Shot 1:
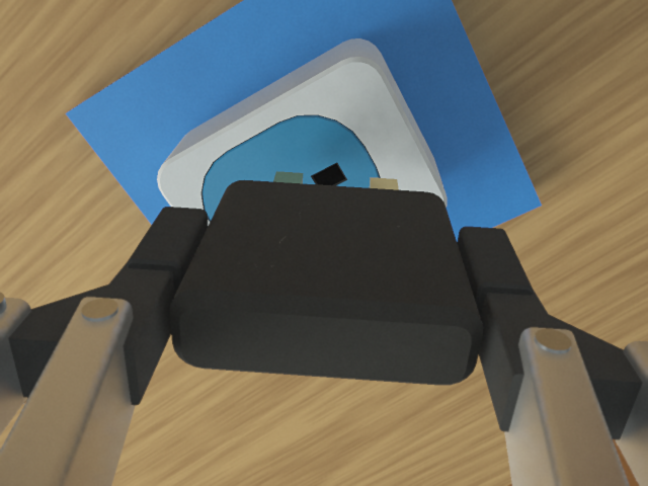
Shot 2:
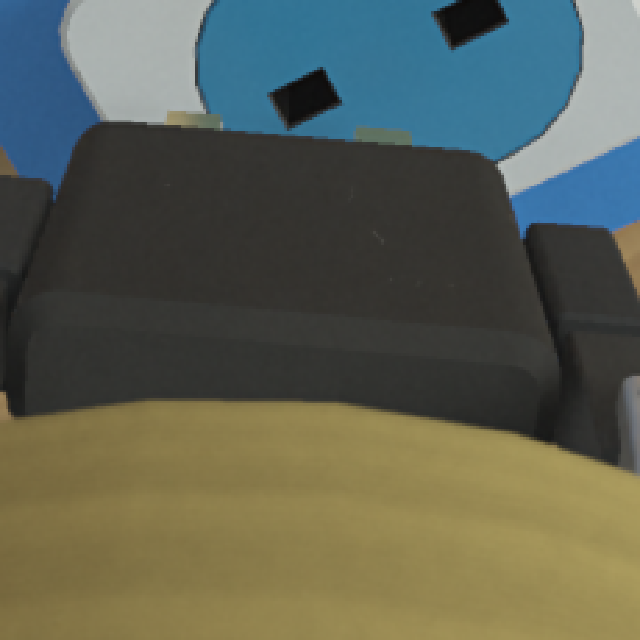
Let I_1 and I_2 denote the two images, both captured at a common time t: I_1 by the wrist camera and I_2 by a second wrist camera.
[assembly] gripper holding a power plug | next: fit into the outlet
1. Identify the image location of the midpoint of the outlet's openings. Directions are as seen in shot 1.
[291, 197]
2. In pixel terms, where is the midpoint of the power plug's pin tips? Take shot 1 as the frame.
[336, 182]
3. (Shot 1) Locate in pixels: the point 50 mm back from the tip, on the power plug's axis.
[327, 301]
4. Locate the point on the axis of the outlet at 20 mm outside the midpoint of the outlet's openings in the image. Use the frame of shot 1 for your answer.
[282, 233]
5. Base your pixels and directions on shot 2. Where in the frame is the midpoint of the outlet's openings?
[386, 58]
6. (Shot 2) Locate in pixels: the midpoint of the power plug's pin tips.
[287, 134]
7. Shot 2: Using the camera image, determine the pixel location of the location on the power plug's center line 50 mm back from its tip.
[280, 334]
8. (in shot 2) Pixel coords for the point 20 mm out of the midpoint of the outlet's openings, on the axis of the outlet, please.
[394, 116]
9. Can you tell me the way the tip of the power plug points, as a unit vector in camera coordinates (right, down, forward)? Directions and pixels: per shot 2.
[0.08, -0.34, 0.94]
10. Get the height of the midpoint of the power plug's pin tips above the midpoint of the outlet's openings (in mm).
7.3 mm
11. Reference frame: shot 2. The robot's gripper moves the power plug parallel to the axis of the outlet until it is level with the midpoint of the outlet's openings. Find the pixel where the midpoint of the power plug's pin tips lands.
[287, 113]
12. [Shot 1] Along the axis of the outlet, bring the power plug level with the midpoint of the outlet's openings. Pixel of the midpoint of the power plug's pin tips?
[337, 170]
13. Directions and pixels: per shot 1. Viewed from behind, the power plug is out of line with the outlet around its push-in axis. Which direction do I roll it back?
Counterclockwise
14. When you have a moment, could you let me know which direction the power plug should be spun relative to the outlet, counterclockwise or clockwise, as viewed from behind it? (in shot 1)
Counterclockwise
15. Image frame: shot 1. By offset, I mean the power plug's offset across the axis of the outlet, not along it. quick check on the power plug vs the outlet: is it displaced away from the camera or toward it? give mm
toward the camera, 9.1 mm
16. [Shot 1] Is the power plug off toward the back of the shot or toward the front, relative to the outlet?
Toward the front
